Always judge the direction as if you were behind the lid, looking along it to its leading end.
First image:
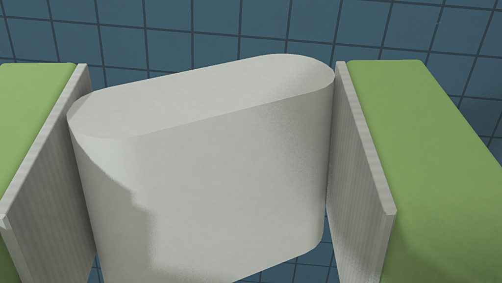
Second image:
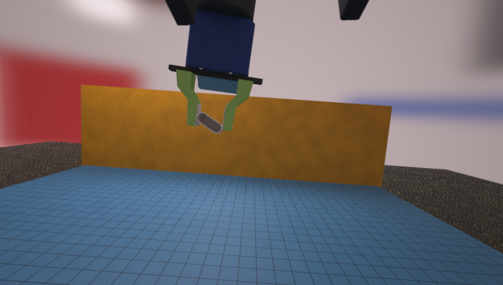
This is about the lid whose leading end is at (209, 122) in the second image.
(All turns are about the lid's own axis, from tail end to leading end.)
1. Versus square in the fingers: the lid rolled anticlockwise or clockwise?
Anticlockwise

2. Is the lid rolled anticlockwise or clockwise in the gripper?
Anticlockwise
